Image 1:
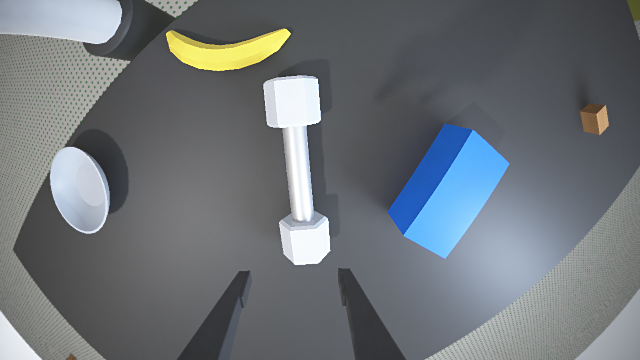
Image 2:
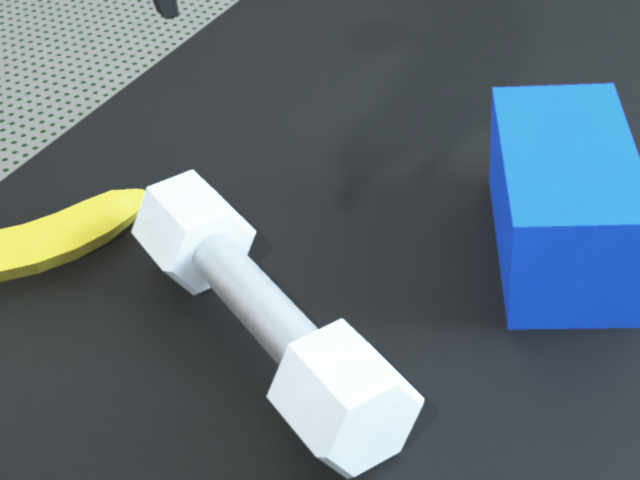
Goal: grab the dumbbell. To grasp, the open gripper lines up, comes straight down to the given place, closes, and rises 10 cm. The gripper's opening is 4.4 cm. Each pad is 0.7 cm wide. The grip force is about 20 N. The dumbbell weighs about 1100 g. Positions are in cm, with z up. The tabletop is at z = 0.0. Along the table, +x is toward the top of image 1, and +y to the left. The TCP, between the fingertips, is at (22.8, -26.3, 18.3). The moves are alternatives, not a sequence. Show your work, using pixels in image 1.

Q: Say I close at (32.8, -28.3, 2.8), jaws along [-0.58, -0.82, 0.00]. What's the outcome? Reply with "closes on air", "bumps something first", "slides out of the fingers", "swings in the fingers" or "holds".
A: Open fingertips: (301, 71) and (338, 97)
Their height above the table: 2.8 cm
Way in: clear.
The fingers overlap it by 1.5 cm from their tips.
They meet a corner or a slope.
That's too steep for friction to hold.
Answer: slides out of the fingers

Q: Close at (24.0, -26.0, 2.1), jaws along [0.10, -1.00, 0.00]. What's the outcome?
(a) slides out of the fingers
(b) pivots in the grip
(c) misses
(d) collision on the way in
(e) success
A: Open fingertips: (276, 174) and (318, 169)
Their height above the table: 2.1 cm
Way in: clear.
The fingers overlap it by 1.5 cm from their tips.
Width at the pads: 2.3 cm
Once gripped, the pads press on it head-on.
Weight: about 1100 g
Center of mass: (298, 173), 0.1 cm horizontally from the middle of where it's gripped
The pads can hold that.
Answer: e

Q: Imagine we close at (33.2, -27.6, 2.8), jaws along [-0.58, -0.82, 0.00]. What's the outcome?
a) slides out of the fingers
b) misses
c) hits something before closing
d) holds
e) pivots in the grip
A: Open fingertips: (294, 67) and (331, 93)
Their height above the table: 2.8 cm
Way in: clear.
The fingers overlap it by 1.6 cm from their tips.
They meet a corner or a slope.
That's too steep for friction to hold.
Answer: a

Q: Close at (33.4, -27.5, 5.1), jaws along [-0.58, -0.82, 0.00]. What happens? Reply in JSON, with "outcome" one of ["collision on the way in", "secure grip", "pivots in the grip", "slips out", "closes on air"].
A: Open fingertips: (291, 62) and (332, 90)
Their height above the table: 5.1 cm
Way in: clear.
Between the pads: nothing. They close 1.0 cm short of it.
Answer: {"outcome": "closes on air"}

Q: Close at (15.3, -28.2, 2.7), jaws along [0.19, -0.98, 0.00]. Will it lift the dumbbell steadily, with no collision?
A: Open fingertips: (299, 252) and (338, 245)
Their height above the table: 2.7 cm
Way in: a finger hits the dumbbell at (300, 263).
Answer: No

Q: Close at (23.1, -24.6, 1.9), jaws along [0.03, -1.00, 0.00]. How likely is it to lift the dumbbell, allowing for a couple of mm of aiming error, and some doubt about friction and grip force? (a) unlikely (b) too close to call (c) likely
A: Open fingertips: (264, 180) and (305, 178)
Their height above the table: 1.9 cm
Way in: a finger hits the dumbbell at (306, 185).
Answer: a
